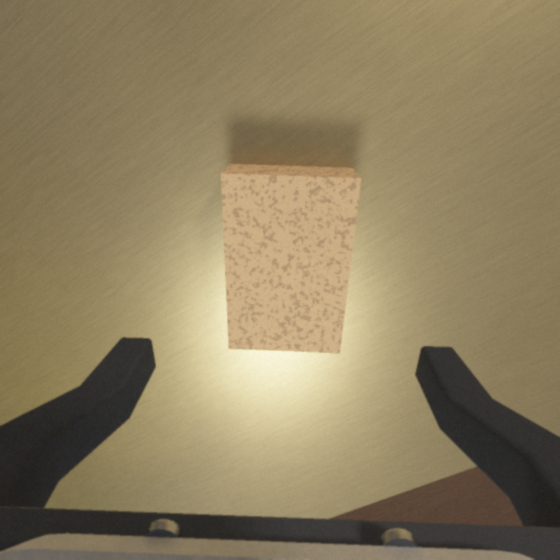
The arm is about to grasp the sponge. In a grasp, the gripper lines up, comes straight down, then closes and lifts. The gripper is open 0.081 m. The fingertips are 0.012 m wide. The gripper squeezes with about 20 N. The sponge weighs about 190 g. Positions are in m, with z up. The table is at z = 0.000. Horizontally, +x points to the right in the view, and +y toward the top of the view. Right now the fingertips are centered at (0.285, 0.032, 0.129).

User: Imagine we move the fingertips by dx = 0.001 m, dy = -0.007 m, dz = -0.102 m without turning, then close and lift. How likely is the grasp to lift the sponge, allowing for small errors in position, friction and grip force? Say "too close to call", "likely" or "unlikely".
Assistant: likely

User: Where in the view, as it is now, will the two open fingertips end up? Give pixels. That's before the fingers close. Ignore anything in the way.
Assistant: (218, 251) and (362, 254)

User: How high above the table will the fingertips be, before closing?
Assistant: 0.027 m

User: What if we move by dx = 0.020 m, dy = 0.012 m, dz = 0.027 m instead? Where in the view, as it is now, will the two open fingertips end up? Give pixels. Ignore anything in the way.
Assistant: (196, 385) and (553, 397)
